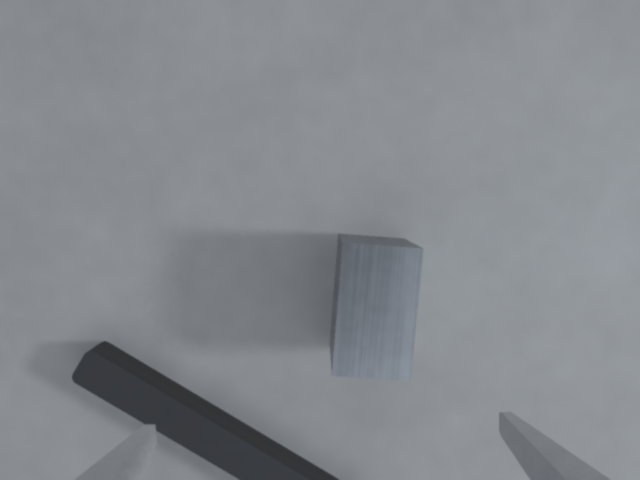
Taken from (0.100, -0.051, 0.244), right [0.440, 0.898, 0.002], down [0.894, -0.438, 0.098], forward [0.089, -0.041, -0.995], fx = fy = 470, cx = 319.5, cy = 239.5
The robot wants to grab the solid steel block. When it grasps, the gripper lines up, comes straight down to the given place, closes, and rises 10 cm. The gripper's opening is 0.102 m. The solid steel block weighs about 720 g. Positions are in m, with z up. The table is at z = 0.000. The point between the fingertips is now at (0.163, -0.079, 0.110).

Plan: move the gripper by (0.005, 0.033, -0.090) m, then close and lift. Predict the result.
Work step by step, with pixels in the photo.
Open fingertips: (284, 319) and (494, 311)
Their height above the table: 0.020 m
Way in: clear.
The fingers overlap it by 0.026 m from their tips.
Width at the pads: 0.034 m
Once gripped, the pads press on it head-on.
Weight: about 720 g
Center of mass: (371, 301), 0.008 m horizontally from the middle of where it's gripped
The pads can hold that.
Answer: It's held firmly, and lifts cleanly.
